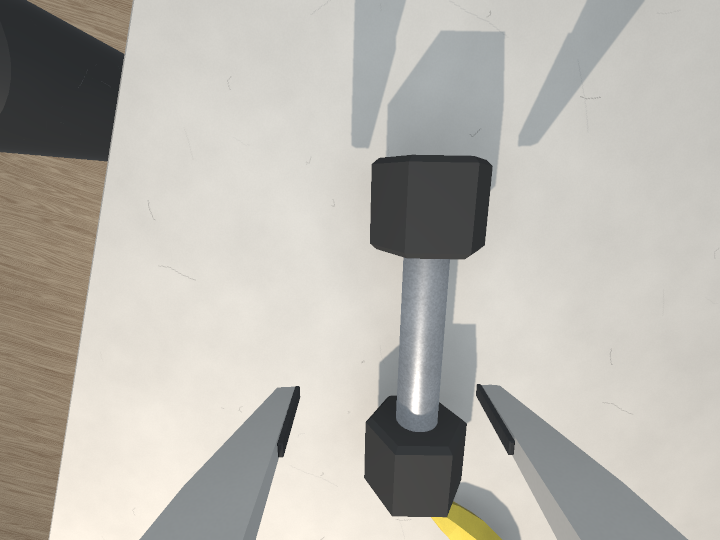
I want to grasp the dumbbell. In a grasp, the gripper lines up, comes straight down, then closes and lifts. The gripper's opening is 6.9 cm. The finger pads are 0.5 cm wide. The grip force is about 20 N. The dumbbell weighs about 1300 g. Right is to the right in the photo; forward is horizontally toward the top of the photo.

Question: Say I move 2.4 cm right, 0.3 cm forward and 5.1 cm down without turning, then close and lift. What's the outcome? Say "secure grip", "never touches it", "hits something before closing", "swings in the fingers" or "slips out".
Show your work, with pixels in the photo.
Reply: Open fingertips: (361, 332) and (492, 331)
Their height above the table: 3.3 cm
Way in: clear.
The fingers overlap it by 0.5 cm from their tips.
They meet a corner or a slope.
That's too steep for friction to hold.
Answer: slips out

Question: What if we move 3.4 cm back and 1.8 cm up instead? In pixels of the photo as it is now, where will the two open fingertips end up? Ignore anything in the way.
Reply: (295, 500) and (484, 499)

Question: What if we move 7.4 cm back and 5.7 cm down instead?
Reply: (320, 448) and (436, 447)

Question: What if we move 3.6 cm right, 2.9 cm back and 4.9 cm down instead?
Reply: (383, 387) and (510, 386)

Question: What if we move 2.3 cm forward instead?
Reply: (297, 337) and (480, 335)

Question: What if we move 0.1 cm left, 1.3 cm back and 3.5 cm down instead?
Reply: (310, 374) and (450, 373)

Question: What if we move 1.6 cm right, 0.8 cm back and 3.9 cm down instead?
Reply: (346, 362) and (483, 360)

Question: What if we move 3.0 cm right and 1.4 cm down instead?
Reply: (376, 372) and (536, 370)
